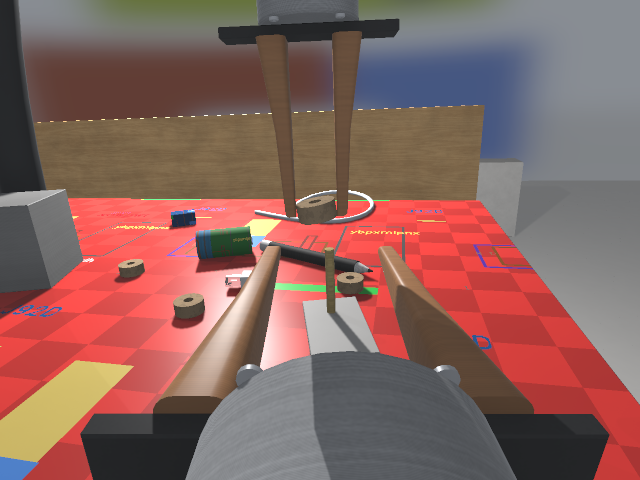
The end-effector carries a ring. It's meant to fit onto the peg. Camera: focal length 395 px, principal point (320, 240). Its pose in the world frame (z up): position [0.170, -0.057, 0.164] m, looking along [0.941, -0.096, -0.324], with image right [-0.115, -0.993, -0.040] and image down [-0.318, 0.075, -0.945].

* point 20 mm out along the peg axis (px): (328, 223)
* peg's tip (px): (329, 248)
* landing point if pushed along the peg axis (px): (320, 269)
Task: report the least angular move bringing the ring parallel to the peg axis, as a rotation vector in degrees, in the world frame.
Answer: [9, -1, 0]
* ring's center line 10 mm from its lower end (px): (315, 203)
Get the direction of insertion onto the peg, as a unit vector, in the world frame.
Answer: [0.00, 0.00, -1.00]
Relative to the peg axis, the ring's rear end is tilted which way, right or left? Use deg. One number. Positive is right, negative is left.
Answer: -9
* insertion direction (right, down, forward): [0.04, 0.95, 0.32]
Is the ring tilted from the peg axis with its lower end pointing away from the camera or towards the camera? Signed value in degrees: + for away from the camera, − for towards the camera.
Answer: 0
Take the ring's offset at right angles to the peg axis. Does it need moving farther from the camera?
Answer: Yes.
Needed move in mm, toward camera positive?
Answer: -39 mm
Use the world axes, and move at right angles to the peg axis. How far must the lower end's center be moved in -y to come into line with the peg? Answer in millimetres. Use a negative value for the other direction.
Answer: 11
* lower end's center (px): (318, 218)
